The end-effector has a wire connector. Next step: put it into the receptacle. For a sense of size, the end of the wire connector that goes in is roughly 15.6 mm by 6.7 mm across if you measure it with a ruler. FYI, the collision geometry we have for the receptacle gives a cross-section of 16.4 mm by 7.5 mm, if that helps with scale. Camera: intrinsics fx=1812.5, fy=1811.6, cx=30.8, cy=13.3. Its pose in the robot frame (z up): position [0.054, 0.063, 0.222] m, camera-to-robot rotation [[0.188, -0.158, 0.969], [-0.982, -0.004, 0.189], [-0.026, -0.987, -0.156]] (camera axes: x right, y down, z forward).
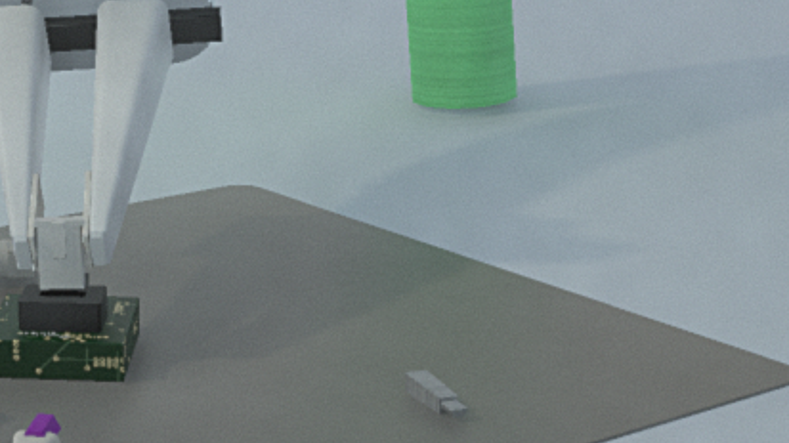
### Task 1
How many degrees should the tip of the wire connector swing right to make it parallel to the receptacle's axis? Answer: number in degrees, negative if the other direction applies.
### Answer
-2

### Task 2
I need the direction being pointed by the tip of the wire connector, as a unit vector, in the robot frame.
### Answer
[-0.07, -0.05, -1.00]

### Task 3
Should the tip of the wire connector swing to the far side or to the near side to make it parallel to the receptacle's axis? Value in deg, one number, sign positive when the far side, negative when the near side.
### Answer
4

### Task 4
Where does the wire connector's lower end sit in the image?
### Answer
(62, 286)

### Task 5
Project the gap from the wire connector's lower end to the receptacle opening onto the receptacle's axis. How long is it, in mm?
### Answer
4.5 mm

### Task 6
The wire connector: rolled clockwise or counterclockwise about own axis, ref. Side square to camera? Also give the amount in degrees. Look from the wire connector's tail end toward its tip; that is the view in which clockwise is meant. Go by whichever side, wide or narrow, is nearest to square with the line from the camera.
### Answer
7° clockwise

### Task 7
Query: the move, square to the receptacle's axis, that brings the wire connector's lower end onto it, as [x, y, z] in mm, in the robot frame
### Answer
[6.4, 1.1, 0.0]

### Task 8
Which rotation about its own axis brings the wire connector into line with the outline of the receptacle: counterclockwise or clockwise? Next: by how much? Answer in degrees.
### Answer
3° clockwise

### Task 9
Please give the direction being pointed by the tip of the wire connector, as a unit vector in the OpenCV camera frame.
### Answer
[0.06, 0.99, 0.08]

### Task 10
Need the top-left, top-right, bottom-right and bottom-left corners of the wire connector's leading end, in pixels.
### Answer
(41, 285), (85, 284), (84, 288), (39, 289)

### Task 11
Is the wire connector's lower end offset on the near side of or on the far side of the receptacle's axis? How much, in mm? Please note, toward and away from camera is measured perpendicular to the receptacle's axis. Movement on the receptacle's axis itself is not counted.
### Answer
6.5 mm to the near side

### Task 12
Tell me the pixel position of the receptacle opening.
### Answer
(63, 293)

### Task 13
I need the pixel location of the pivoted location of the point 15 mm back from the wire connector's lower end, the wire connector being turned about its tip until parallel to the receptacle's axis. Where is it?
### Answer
(61, 245)

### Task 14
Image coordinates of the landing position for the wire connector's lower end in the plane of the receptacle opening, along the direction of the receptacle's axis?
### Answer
(63, 299)

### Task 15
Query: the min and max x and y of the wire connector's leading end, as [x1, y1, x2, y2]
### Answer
[39, 284, 85, 289]

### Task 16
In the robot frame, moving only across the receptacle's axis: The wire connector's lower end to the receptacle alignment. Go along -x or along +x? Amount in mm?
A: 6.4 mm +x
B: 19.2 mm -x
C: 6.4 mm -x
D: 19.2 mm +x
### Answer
A
